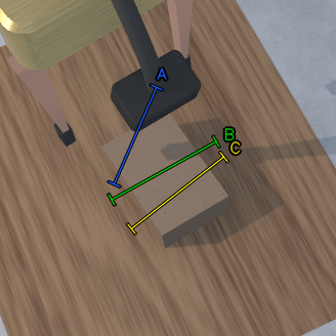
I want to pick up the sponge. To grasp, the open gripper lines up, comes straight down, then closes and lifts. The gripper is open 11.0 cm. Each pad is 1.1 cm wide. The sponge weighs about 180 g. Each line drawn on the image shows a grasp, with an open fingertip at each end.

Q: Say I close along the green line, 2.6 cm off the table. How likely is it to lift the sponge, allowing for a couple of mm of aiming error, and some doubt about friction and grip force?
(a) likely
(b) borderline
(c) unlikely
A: a
